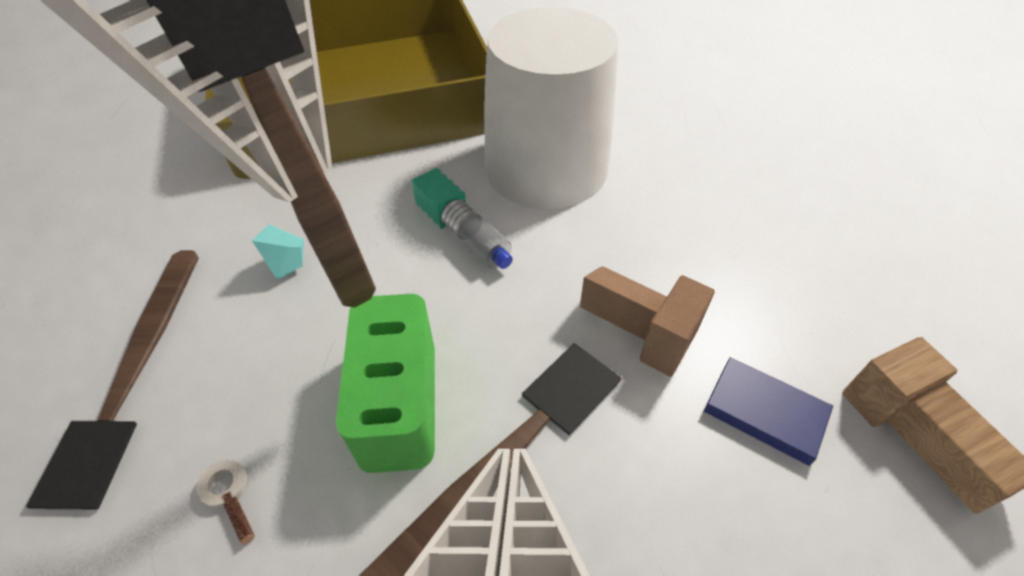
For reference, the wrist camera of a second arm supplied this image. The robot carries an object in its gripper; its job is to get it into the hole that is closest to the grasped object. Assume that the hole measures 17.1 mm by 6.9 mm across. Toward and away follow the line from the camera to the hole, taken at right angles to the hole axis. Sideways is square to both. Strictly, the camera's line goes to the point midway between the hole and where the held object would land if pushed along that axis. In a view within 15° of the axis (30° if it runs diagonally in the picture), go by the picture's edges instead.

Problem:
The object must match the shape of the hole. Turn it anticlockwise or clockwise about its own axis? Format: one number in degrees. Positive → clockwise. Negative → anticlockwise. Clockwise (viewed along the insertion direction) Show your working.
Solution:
Across its leading end, its midline runs from (351, 306) to (371, 295)
Matched to the hole, that would run from (350, 302) to (372, 300)
So it's rolled about 29° anticlockwise
Answer: 29
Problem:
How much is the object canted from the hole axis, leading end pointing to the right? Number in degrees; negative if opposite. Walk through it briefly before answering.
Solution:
Leading end at (361, 301)
50 mm back along its center line: (321, 216)
If it were straight, that would be at (331, 215)
The difference has a component of 9.9 px to the left
At about 2.96 px/mm, that's 9.9 / 2.96 = 3.3 mm
Its top leans asin(3.3 / 50) = 4° that way, so its leading end points to the right
Answer: 4
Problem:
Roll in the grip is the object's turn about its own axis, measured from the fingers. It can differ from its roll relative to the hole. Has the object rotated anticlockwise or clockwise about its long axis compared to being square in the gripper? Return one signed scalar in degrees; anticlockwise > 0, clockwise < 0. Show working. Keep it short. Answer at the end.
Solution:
Across its leading end, its midline runs from (351, 306) to (371, 295)
Square in the fingers, that would run from (353, 308) to (369, 293)
So it's rolled about 22° clockwise
Answer: -22
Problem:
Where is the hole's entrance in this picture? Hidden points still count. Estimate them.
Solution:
(386, 328)
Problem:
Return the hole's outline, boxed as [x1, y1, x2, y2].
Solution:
[367, 321, 405, 335]
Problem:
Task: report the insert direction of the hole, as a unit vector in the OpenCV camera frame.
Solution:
[0.01, 0.62, 0.78]
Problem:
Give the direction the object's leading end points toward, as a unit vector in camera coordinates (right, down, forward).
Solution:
[0.07, 0.61, 0.79]
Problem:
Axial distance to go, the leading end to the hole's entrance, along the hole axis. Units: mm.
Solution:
21.2 mm
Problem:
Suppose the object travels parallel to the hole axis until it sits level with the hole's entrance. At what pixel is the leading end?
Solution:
(371, 329)
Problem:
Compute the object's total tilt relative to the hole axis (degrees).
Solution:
4°
